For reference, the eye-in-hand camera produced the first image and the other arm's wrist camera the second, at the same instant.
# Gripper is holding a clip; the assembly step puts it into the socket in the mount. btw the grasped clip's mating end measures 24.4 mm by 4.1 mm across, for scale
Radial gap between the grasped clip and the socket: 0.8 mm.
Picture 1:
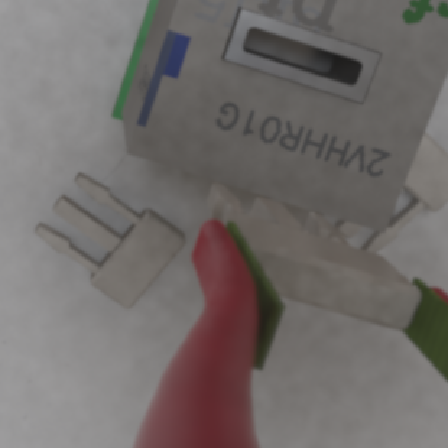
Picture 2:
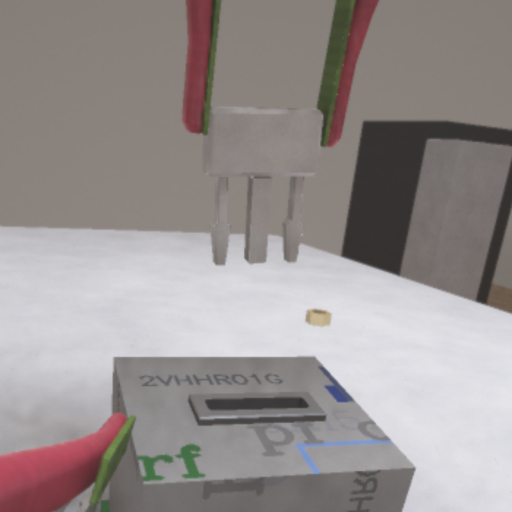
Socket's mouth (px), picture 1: (302, 56)
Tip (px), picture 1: (264, 208)
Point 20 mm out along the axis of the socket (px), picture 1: (327, 68)
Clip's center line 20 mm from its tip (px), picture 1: (296, 247)
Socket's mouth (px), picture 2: (257, 403)
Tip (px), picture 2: (255, 261)
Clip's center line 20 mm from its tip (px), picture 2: (259, 182)
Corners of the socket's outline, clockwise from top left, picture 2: (203, 399), (302, 396), (310, 407), (209, 410)
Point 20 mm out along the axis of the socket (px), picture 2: (269, 327)
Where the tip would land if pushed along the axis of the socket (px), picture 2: (241, 355)
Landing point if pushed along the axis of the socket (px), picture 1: (241, 172)
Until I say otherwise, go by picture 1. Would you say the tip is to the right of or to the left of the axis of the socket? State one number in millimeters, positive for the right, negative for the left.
-12.4
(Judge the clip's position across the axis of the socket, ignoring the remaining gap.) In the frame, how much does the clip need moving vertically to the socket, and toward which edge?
25.3 mm, toward the top edge
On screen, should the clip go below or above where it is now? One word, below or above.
above
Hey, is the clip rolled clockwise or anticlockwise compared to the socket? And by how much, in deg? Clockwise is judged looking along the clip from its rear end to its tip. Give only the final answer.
1° clockwise
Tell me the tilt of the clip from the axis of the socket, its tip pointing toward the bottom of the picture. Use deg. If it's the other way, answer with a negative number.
-2
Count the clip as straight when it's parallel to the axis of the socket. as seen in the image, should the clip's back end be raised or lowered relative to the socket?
it should be raised.
